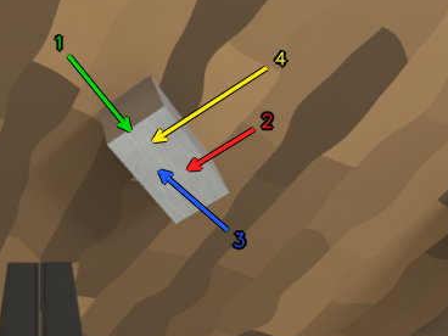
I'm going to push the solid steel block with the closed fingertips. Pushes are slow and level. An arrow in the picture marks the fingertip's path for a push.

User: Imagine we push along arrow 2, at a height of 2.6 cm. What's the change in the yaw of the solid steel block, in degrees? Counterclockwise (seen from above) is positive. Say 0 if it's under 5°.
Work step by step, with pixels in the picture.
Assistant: The push goes from [252, 129] to [189, 168].
In the picture, it goes mostly left.
The center of mass is at [163, 150]. Projected to the push's height, it's at [166, 160].
The push's line passes below the center of mass.
Pushing left, below the center of mass, turns it clockwise.
Answer: -25
